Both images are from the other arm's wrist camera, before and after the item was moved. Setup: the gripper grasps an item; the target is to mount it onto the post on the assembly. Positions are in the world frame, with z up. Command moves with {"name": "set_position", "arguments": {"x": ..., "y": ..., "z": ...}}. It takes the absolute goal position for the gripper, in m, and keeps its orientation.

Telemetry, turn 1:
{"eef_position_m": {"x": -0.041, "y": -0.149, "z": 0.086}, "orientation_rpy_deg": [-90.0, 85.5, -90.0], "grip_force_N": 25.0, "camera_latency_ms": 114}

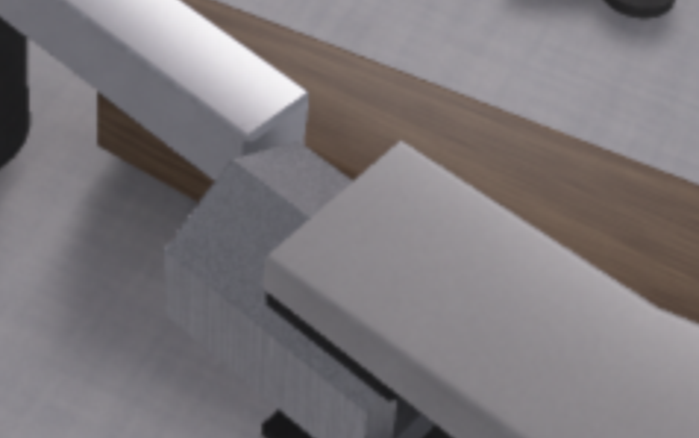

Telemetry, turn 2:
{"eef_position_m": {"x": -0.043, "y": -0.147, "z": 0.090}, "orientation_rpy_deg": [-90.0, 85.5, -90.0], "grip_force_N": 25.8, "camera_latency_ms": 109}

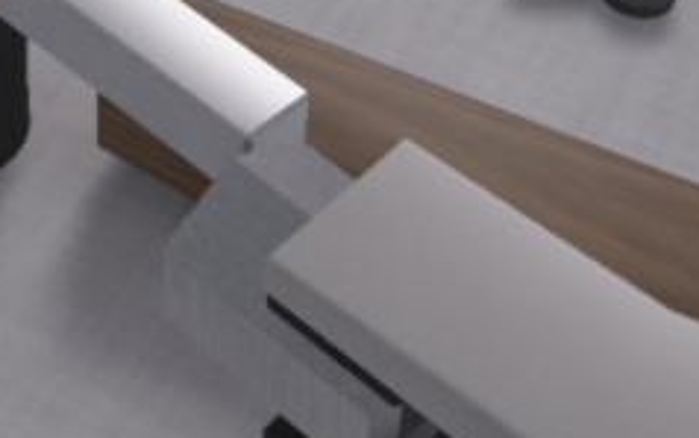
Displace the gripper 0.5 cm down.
{"name": "set_position", "arguments": {"x": -0.043, "y": -0.147, "z": 0.085}}
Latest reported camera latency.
109 ms
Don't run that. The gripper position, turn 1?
{"x": -0.041, "y": -0.149, "z": 0.086}
